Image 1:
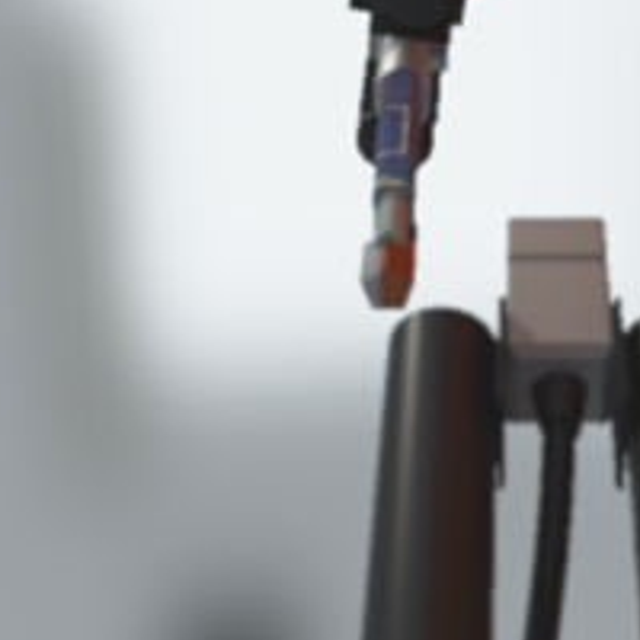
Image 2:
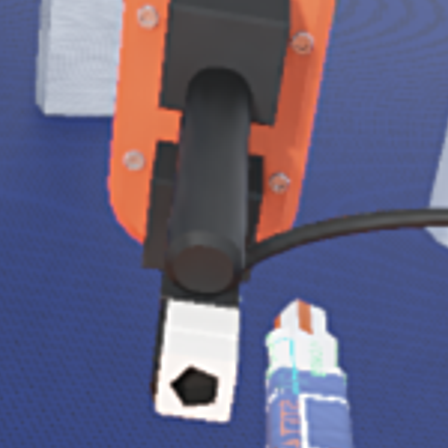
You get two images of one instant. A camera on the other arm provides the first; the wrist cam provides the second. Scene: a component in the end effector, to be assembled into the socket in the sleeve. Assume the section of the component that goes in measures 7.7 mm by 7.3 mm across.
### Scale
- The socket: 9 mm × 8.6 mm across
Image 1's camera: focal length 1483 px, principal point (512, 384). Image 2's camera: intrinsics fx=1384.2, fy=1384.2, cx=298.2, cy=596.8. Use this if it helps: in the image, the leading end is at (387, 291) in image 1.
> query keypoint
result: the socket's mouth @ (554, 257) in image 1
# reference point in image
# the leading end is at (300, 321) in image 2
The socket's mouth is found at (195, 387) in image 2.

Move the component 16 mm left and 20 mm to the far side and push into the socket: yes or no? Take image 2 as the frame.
Yes. It's already straight, so go ahead.

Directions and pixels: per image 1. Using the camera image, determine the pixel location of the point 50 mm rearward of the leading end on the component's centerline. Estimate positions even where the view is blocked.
(402, 99)

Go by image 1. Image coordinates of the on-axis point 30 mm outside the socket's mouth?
(550, 122)

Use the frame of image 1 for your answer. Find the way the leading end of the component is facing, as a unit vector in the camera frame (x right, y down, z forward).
[0.02, 0.66, -0.75]

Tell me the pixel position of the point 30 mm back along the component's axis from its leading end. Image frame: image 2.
(309, 432)

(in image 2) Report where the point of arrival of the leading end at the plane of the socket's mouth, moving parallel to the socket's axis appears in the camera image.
(300, 285)

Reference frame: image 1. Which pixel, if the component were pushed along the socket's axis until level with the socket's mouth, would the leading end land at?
(382, 345)
